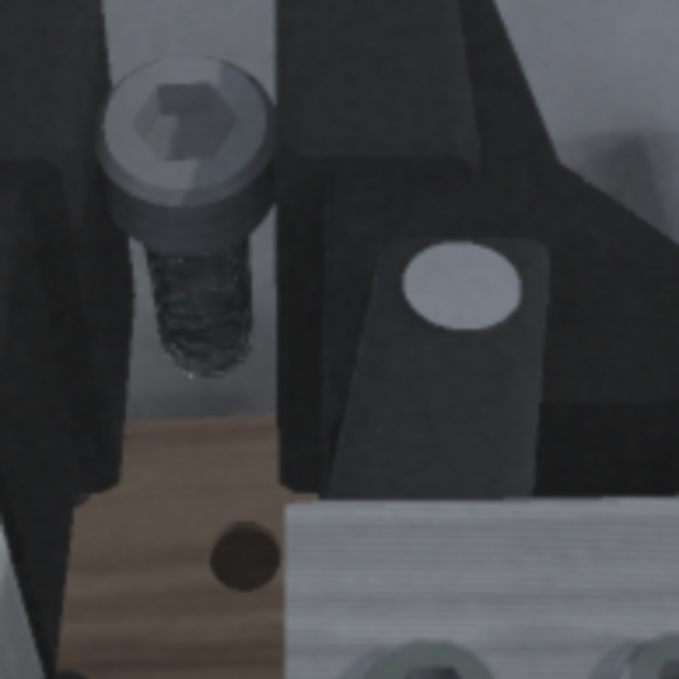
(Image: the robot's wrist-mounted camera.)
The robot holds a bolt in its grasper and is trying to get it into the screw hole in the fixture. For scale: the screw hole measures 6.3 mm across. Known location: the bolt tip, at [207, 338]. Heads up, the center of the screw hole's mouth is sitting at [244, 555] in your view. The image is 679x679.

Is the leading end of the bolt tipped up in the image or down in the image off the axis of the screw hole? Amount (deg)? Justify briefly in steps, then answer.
Leading end at [207, 338]
20 mm back along its center line: [189, 161]
If it were straight, that would be at [187, 202]
The difference has a component of 42.4 px up in the image
At about 17.5 px/mm, that's 42.4 / 17.5 = 2.4 mm
Its back end leans asin(2.4 / 20) = 7° that way, so its leading end points down in the image
So: Down, 7 degrees
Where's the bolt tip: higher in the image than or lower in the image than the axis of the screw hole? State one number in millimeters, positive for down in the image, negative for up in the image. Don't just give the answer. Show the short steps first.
Leading end at [207, 338], screw hole at [244, 555]
Gap along the axis ≈ 37.9 mm
Pushed straight in, it lands at [229, 488]
Its miss has a component of 67.8 px up in the image
Scale that way ≈ 11.22 px/mm
Offset = 67.8 / 11.22 = 6.0 mm
So: -6.0
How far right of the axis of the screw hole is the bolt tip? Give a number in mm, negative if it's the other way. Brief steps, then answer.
Leading end at [207, 338], screw hole at [244, 555]
Gap along the axis ≈ 37.9 mm
Pushed straight in, it lands at [229, 488]
Its miss has a component of 14.6 px left
Scale that way ≈ 11.56 px/mm
Offset = 14.6 / 11.56 = 1.3 mm
So: -1.3
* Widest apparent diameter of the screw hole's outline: 73 px
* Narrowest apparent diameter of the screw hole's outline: 70 px
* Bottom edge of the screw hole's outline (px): [244, 591]
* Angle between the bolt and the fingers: 77 degrees
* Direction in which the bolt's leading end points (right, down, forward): [0.04, 0.48, 0.88]
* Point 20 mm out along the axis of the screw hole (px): [237, 499]
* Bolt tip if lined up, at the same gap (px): [227, 429]
